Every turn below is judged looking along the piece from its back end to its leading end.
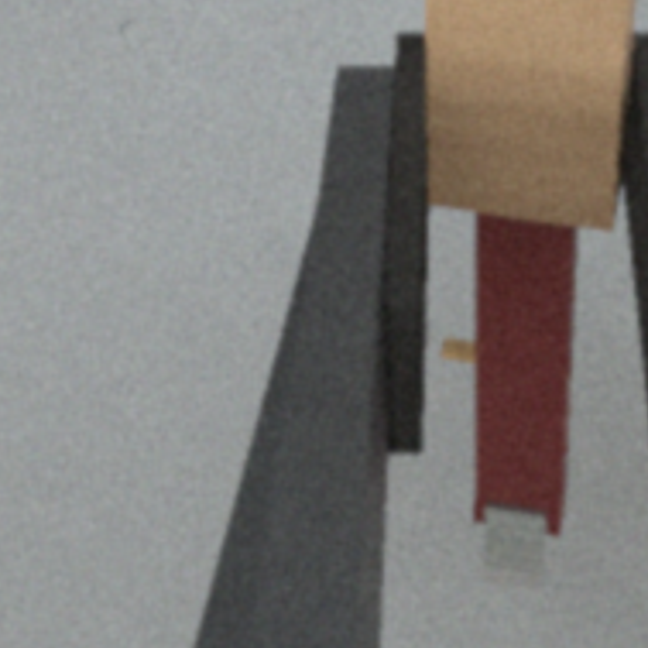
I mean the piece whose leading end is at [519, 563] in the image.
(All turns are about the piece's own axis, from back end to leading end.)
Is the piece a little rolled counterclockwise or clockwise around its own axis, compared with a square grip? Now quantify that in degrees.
Clockwise, 11°
